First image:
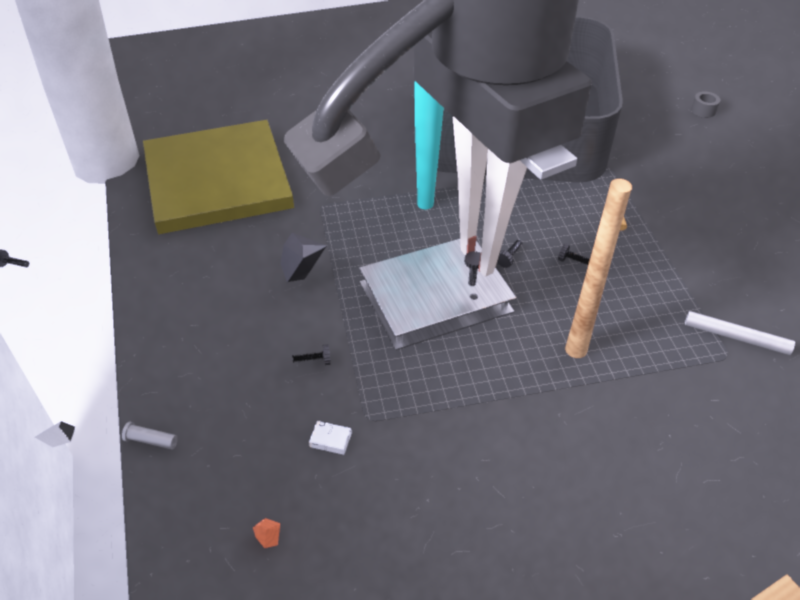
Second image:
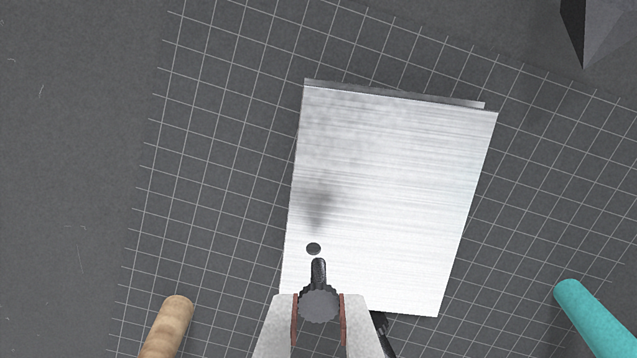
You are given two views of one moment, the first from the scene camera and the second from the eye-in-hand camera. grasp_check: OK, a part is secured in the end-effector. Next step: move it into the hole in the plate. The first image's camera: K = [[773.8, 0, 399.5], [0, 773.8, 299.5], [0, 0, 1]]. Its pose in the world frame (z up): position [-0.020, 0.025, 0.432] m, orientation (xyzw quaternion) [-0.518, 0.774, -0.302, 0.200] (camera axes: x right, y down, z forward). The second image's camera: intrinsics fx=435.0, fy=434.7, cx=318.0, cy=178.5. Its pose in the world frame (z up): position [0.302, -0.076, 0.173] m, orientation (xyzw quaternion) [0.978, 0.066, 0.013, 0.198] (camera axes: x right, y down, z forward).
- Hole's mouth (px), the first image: (473, 296)
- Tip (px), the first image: (472, 283)
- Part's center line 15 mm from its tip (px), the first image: (473, 269)
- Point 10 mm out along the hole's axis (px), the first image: (474, 287)
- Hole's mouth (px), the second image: (313, 248)
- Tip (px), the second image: (318, 263)
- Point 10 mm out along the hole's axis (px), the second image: (313, 262)
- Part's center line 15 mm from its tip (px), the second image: (318, 286)
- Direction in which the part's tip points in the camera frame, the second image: [0.00, -0.39, 0.92]
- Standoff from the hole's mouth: 12.3 mm
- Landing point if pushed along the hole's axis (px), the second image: (318, 246)
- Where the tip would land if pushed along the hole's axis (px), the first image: (470, 295)

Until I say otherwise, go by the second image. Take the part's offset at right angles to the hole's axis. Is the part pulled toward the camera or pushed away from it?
pulled

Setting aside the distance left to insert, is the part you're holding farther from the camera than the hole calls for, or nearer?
Nearer

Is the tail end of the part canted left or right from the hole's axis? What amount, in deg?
0°

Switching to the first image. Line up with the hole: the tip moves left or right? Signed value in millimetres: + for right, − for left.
2.3

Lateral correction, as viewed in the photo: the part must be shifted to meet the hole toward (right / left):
Right
